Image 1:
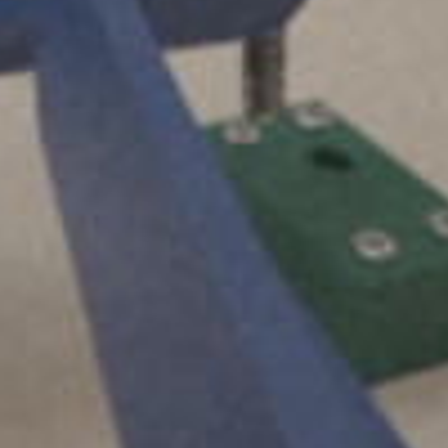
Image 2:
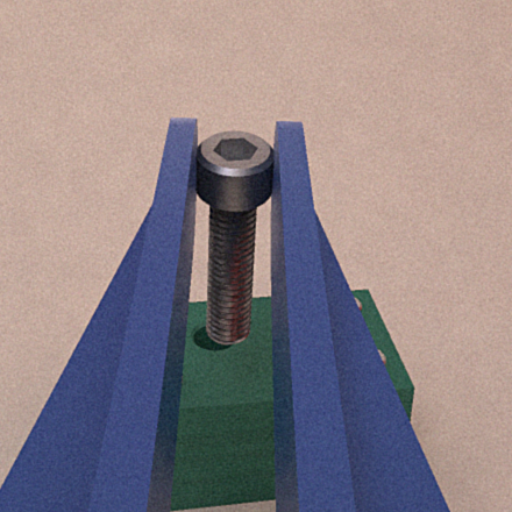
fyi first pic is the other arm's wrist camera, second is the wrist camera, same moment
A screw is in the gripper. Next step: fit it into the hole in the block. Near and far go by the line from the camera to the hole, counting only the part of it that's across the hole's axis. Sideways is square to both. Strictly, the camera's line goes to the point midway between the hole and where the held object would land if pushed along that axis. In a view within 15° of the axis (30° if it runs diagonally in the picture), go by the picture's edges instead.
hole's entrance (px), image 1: (331, 157)
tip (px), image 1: (262, 108)
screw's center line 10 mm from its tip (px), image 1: (264, 48)
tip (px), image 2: (228, 329)
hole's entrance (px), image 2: (214, 335)
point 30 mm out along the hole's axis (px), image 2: (219, 155)
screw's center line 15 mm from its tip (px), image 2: (231, 240)
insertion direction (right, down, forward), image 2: [-0.04, 0.91, 0.42]
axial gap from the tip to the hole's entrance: 11.2 mm
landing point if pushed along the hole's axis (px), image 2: (226, 396)
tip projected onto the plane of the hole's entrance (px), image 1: (252, 175)
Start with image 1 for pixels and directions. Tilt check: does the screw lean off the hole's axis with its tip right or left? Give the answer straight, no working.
right
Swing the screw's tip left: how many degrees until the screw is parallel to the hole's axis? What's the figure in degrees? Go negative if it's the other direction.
5.2
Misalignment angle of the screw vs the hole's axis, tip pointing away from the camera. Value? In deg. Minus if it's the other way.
3.6
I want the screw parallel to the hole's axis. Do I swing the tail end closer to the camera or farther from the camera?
farther
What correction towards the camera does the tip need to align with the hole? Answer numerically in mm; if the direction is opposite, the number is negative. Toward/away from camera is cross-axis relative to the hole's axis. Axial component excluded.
-8.8
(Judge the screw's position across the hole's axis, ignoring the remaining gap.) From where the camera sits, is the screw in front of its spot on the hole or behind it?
in front
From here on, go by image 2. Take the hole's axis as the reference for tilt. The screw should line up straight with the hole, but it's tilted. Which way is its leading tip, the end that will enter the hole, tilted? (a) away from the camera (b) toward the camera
a
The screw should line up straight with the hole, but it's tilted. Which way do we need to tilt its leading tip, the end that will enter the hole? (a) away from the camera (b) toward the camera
b
